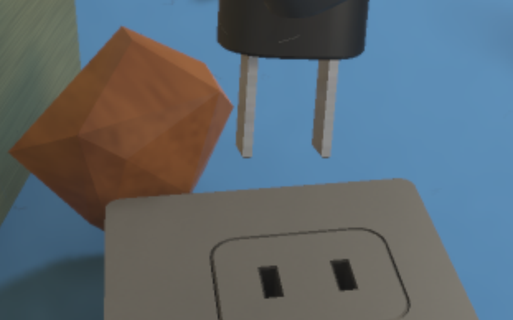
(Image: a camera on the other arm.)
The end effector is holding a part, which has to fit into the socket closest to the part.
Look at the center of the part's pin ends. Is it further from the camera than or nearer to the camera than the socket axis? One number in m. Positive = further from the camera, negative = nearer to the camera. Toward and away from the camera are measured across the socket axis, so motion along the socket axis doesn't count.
0.0018
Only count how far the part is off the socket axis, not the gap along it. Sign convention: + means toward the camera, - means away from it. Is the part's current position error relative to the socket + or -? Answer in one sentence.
The error is -.
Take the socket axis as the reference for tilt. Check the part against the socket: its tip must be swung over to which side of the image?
Right
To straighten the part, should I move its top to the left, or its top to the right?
Top to the left
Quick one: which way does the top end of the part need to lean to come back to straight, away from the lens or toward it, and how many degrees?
Toward the lens, 15°
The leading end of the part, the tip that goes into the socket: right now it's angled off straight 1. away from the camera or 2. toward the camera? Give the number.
2
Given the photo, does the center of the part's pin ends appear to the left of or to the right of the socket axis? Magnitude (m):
Left, 0.0049 m
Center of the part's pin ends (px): [282, 152]
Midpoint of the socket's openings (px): [307, 278]
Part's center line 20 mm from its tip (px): [291, 30]
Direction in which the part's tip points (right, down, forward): [-0.09, 0.97, 0.24]
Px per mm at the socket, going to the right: 5.8
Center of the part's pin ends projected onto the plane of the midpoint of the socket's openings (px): [279, 270]
